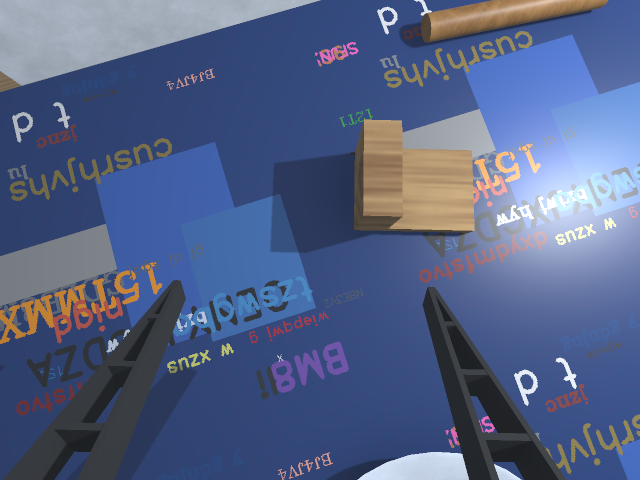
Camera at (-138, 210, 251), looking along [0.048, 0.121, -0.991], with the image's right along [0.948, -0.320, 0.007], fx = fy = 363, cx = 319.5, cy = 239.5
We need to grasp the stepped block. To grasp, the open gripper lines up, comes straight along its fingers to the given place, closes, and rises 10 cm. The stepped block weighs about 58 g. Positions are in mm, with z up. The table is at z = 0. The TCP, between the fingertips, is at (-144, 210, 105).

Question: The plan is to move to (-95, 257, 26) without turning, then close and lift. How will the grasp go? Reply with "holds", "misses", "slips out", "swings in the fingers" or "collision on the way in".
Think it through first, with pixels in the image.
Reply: Open fingertips: (282, 193) and (433, 197)
Their height above the table: 26 mm
Way in: clear.
The fingers overlap it by 31 mm from their tips.
Width at the pads: 23 mm
Once gripped, the pads press on it head-on.
Weight: about 58 g
Center of mass: (394, 184)
The pads can hold that.
Answer: holds
